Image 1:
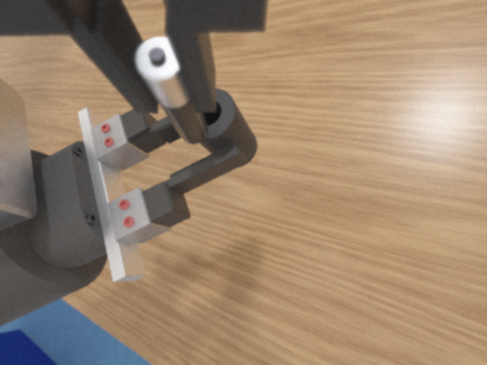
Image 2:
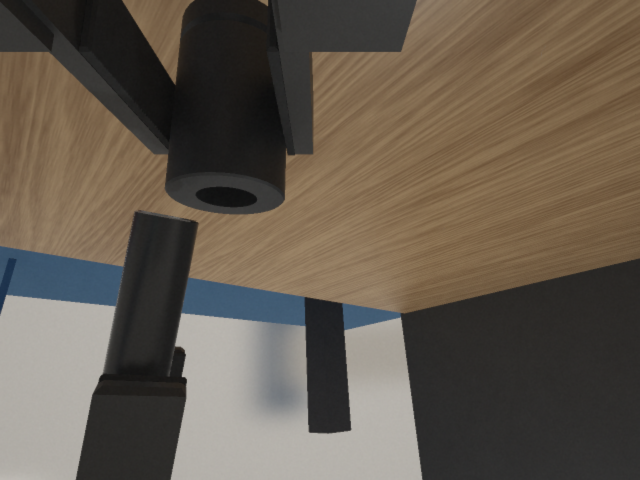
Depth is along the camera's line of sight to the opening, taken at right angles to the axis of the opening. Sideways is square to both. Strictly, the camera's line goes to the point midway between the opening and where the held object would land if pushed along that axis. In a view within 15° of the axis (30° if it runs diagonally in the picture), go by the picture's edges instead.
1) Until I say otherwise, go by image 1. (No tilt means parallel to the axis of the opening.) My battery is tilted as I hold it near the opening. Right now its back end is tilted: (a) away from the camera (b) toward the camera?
b
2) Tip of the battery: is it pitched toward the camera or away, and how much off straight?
Away, 14°
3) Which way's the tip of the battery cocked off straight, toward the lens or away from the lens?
Away
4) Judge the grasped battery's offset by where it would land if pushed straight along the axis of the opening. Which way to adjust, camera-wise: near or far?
Far.
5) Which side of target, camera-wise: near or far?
Near.
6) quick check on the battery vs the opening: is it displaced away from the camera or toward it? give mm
toward the camera, 6.0 mm
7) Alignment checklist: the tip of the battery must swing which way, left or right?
right
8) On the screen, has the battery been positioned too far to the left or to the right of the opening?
It has been positioned too far to the left.
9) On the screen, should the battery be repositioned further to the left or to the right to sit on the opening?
It should be repositioned further to the right.
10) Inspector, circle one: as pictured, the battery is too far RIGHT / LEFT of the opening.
Left
